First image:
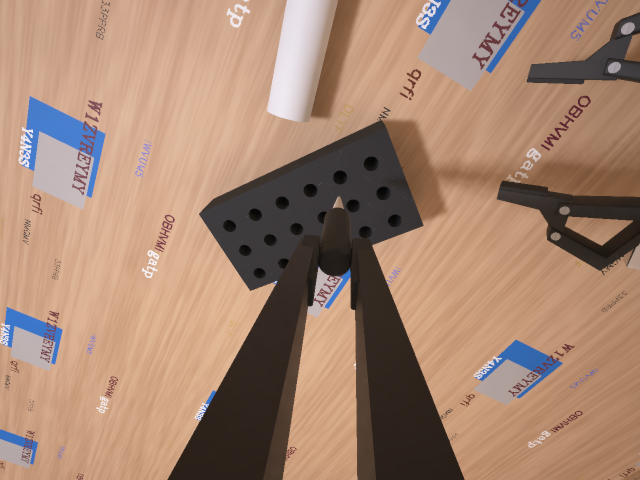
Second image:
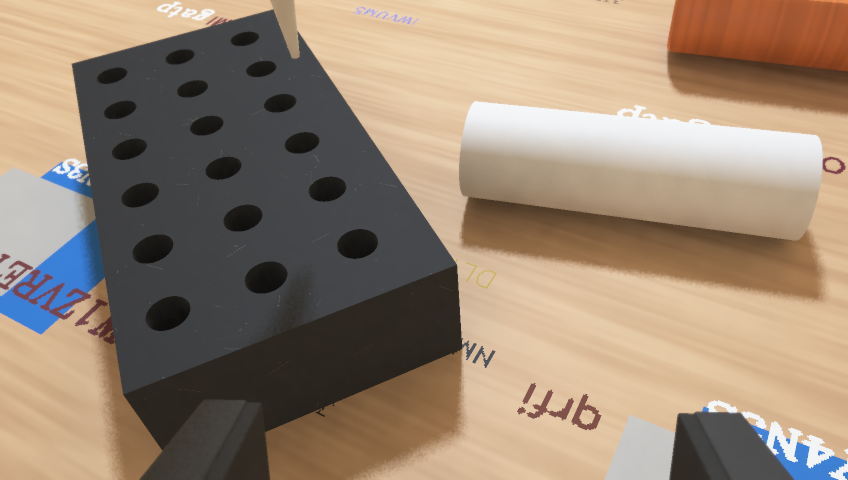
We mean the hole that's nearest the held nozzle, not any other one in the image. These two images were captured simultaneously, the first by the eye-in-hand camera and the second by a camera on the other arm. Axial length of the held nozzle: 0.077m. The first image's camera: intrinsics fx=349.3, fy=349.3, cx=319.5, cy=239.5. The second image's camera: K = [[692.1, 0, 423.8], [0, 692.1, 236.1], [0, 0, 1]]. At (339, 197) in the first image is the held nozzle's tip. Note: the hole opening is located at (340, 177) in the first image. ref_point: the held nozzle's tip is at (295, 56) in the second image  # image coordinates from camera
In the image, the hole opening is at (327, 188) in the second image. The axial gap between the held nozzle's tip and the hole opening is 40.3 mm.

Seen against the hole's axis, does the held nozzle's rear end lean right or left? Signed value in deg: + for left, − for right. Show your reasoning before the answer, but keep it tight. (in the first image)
Tip at (339, 197)
50 mm back along its center line: (336, 234)
If it were straight, that would be at (336, 234)
The difference has a component of 0.0 px right
At about 2.1 px/mm, that's 0.0 / 2.1 = 0.0 mm
Its rear end leans asin(0.0 / 50) = 0° that way
=> 0
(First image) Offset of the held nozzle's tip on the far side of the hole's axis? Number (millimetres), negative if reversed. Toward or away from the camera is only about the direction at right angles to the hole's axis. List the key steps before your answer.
The first image: tip at (339, 197), hole at (340, 177)
The second image: tip at (295, 56), hole at (327, 188)
Let g be the gap along the axis, d the offset away from the first image's camera, and s the offset to the right in the first image
s ≈ 0.2 mm
In the first image it looks 12.0 mm out along the axis: 0.29 g + 0.96 d = 12.0
In the second image it looks 31.0 mm out along the axis: 0.77 g + 0.19 d - 0.61 s = 31.0
Solving: g = 40.3 mm, d = 0.3 mm
=> 0.3
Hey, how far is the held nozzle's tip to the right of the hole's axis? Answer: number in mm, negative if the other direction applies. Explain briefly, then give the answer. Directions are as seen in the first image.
Tip at (339, 197), hole at (340, 177)
Gap along the axis ≈ 40.3 mm
Pushed straight in, it lands at (340, 177)
Its miss has a component of 0.3 px right
Scale that way ≈ 1.42 px/mm
Offset = 0.3 / 1.42 = 0.2 mm
=> 0.2
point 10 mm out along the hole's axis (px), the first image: (339, 181)
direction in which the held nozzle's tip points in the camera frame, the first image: [0.07, -0.45, 0.89]
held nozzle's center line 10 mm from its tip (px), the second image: (286, 15)
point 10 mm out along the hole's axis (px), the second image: (320, 159)
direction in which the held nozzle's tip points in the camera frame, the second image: [0.07, 0.71, 0.70]
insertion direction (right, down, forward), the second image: [0.07, 0.71, 0.70]
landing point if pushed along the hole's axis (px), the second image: (326, 189)
